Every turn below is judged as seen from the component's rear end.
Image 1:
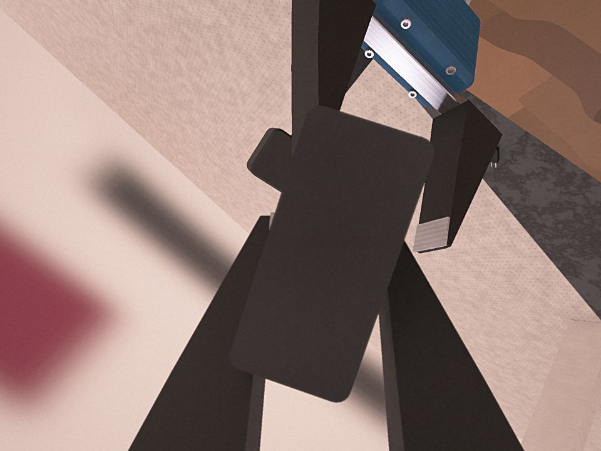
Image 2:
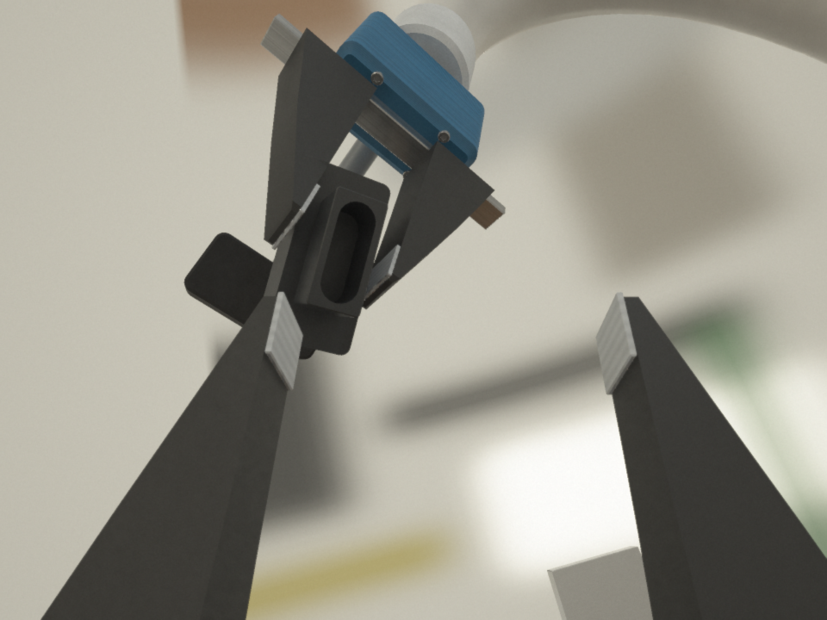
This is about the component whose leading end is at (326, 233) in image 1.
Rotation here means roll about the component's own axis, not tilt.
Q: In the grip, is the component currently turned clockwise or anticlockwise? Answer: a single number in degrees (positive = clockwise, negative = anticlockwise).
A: +18
